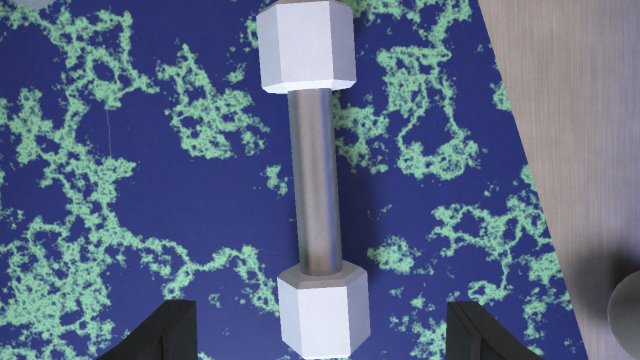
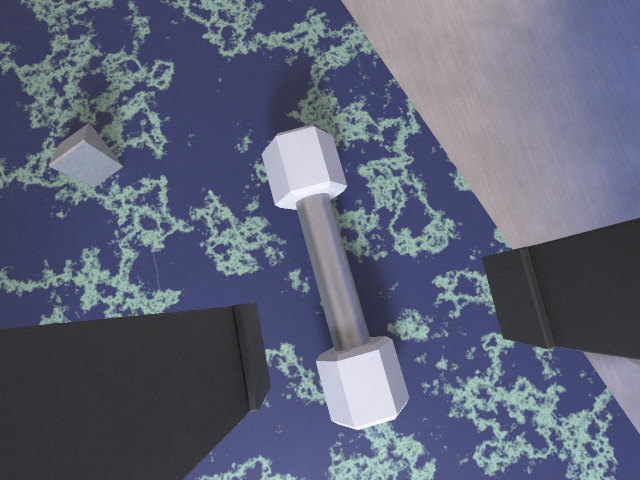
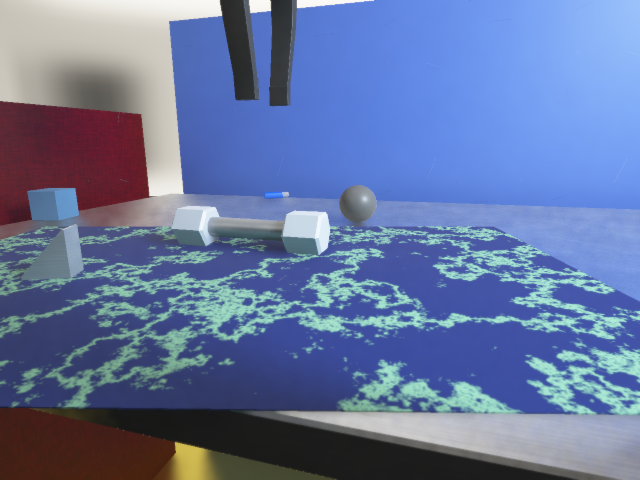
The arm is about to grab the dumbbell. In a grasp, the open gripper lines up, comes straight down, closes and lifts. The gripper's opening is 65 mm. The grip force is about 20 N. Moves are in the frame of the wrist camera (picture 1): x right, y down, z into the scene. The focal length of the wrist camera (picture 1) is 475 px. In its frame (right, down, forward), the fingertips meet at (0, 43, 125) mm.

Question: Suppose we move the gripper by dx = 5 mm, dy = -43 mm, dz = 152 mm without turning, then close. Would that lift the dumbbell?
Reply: Yes.

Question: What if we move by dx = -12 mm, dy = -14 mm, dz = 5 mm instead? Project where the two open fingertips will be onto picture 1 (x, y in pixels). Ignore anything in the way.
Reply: (158, 285) and (396, 287)

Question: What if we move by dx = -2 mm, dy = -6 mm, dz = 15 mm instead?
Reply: (205, 303) and (425, 304)

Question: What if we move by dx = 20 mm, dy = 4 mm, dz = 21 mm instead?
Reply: (280, 333) and (493, 334)
